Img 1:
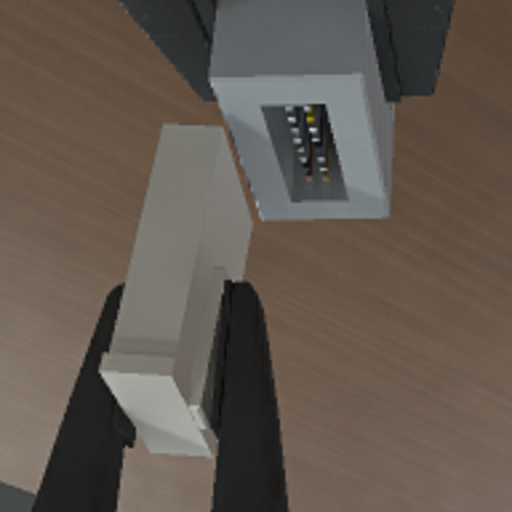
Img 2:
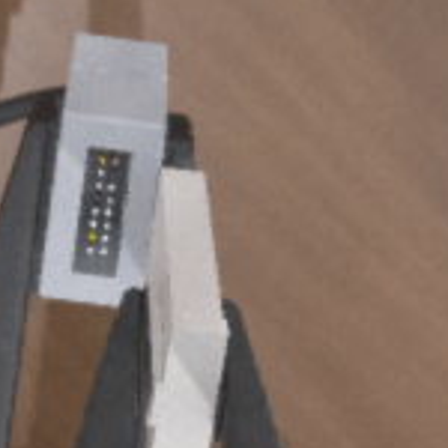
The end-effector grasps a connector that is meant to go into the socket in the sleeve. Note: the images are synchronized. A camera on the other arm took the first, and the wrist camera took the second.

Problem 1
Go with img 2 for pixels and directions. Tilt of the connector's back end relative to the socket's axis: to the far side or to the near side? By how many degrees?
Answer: Far side, 2.5 degrees
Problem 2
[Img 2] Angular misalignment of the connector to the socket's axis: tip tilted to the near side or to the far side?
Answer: Near side
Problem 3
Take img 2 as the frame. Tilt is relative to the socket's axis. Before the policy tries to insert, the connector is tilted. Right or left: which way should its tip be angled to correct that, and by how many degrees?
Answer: Right, 3.9 degrees
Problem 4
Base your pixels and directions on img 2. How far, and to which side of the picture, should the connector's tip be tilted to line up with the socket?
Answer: 3.9° to the right
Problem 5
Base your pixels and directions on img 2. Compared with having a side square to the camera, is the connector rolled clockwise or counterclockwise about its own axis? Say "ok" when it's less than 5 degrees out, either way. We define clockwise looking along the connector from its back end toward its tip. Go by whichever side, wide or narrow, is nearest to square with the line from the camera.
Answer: Clockwise
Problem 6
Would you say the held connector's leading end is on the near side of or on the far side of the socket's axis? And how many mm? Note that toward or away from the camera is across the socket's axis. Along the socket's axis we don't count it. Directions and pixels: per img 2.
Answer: Far side, 0.6 mm
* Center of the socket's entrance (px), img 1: (307, 156)
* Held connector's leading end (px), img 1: (211, 174)
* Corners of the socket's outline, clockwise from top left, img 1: (259, 105), (325, 104), (349, 201), (291, 202)
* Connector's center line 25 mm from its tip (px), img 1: (169, 373)
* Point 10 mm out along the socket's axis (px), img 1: (301, 233)
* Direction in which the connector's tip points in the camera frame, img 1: [0.09, -0.88, 0.46]
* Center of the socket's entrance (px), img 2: (102, 212)
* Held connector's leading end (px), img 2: (172, 229)
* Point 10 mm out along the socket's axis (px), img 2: (97, 259)
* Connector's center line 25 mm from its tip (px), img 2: (184, 374)
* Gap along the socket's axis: 2.0 mm
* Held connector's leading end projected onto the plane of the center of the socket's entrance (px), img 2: (172, 220)
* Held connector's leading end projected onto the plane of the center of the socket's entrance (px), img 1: (212, 159)
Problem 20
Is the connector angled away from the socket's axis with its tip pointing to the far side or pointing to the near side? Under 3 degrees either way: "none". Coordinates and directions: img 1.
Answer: none
